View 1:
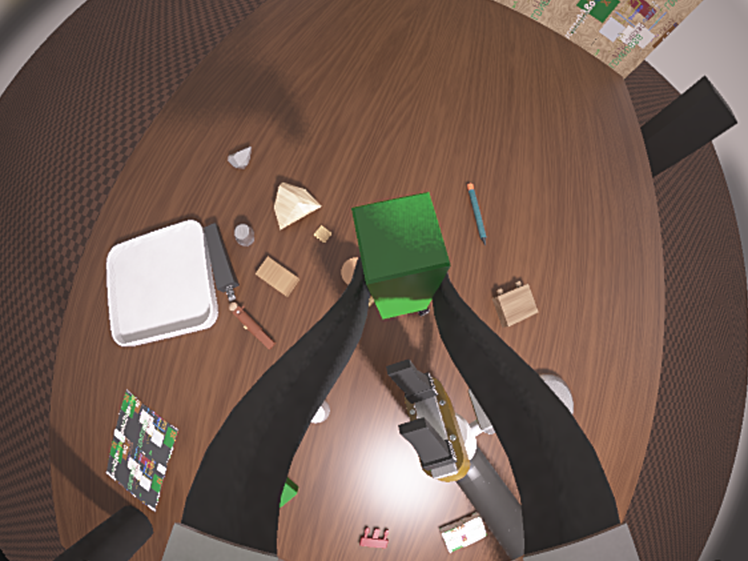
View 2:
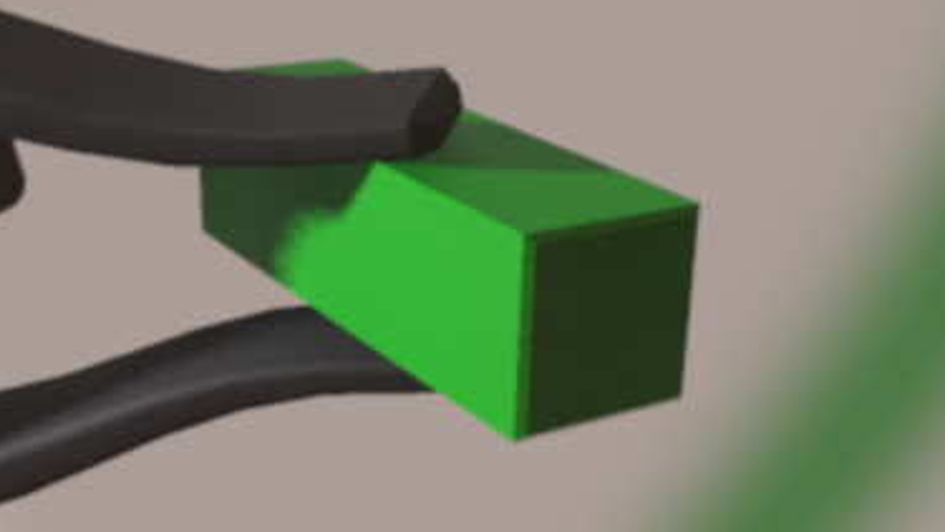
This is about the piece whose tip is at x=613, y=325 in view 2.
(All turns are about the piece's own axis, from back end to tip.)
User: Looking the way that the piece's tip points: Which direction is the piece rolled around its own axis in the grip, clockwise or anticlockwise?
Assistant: anticlockwise
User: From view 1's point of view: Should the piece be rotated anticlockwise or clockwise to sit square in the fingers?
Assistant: clockwise
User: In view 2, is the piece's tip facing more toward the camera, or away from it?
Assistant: toward
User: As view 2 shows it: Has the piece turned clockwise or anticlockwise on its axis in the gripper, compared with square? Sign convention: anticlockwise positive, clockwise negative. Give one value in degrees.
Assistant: -13
